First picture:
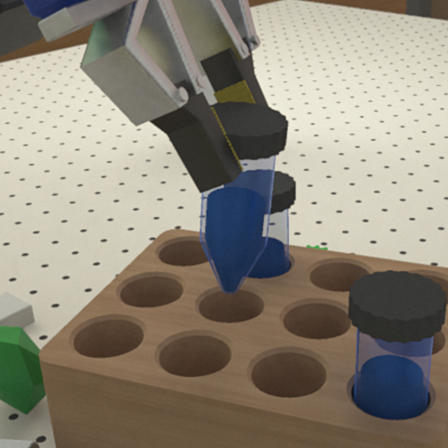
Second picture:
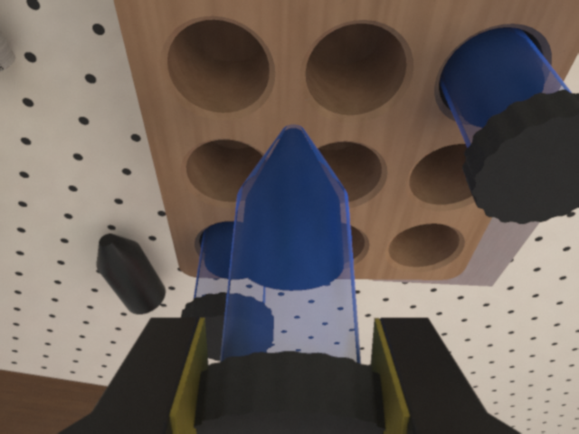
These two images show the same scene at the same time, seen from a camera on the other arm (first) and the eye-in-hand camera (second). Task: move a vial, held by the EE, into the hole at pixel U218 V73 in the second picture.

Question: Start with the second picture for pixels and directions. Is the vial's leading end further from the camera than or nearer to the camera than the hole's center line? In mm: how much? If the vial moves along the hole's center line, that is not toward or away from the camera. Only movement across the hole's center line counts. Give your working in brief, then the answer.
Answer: The second picture: tip at (293,133), hole at (218,73)
The first picture: tip at (229,289), hole at (195,352)
Let g be the gap along the axis, d the offset away from the second picture's camera, and s the offset to the right in the second picture
s ≈ 22.2 mm
In the second picture it looks 11.0 mm out along the axis: 0.51 g + 0.85 d - 0.13 s = 11.0
In the first picture it looks 24.5 mm out along the axis: 0.82 g - 0.3 d + 0.49 s = 24.5
Solving: g = 18.5 mm, d = 5.2 mm
Answer: Further, 5.2 mm
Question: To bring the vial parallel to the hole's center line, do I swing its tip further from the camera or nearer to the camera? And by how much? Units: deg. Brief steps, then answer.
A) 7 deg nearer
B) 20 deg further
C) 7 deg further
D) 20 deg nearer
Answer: If it were straight, the vial would be seen about 37° from end-on
It's seen about 44° from end-on
Its back end leans 44 - 37 = 7° further from the camera, so its tip points nearer to the camera
Answer: C
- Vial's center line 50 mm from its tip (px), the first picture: (237,182)
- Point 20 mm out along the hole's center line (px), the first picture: (192,310)
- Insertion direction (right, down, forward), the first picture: [0.02, 0.89, 0.46]
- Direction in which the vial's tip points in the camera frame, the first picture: [-0.08, 0.86, 0.51]
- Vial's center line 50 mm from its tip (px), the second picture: (291,299)
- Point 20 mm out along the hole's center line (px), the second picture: (211,113)
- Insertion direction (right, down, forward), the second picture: [-0.01, -0.73, 0.68]
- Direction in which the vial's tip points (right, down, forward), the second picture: [0.01, -0.81, 0.59]
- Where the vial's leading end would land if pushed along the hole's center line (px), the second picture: (292,96)
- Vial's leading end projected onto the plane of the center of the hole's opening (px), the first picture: (231,327)
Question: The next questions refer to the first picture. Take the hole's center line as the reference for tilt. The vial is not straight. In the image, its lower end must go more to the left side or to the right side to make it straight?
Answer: right
